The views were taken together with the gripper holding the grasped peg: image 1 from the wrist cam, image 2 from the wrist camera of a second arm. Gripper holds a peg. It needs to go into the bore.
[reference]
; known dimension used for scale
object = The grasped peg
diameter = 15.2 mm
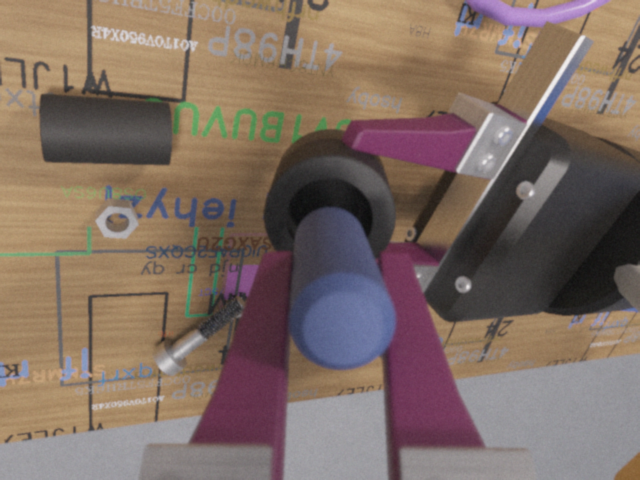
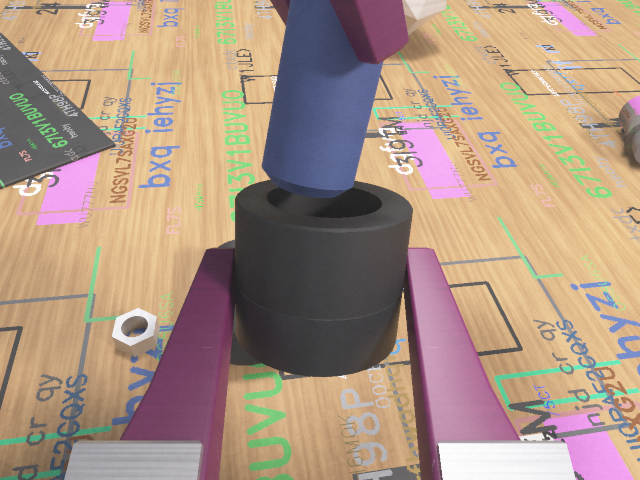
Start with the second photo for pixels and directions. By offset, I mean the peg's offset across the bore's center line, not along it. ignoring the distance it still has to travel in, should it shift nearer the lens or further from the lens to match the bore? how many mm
further from the lens, 1.4 mm
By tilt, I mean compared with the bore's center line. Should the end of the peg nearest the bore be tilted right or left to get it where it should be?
right
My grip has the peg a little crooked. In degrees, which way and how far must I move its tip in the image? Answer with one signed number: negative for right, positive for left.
-9°
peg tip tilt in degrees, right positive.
-9
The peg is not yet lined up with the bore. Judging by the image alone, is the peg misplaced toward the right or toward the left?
Toward the left
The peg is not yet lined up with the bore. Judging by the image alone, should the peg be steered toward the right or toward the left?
Toward the right
